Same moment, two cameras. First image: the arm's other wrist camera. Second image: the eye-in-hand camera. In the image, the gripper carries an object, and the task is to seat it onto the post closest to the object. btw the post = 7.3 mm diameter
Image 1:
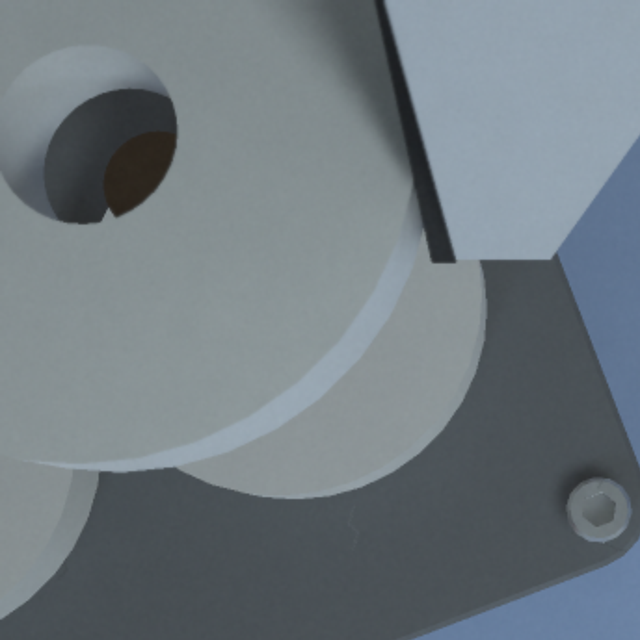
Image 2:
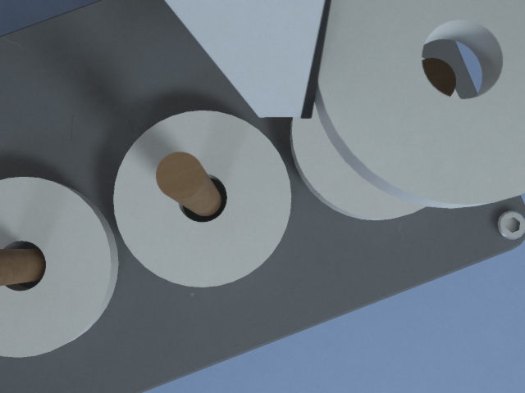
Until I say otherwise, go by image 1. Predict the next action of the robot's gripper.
It's lined up and straight, so push it straight on.
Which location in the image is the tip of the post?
(157, 183)
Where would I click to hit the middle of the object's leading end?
(127, 170)
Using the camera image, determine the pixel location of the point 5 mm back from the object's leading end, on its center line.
(99, 145)
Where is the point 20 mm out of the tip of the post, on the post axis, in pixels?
(37, 75)
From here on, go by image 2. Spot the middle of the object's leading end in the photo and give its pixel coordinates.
(444, 75)
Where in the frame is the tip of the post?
(432, 80)
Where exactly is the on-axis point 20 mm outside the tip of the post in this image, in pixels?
(482, 33)
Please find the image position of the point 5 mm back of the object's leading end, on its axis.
(456, 64)
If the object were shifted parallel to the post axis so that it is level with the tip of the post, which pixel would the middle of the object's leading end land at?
(432, 86)
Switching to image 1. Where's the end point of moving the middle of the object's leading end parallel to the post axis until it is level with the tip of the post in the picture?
(156, 195)
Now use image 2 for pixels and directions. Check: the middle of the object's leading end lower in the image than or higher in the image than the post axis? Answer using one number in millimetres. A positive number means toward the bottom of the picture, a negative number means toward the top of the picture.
0.9
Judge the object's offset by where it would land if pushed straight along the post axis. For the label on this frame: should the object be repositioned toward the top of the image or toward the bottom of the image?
Top
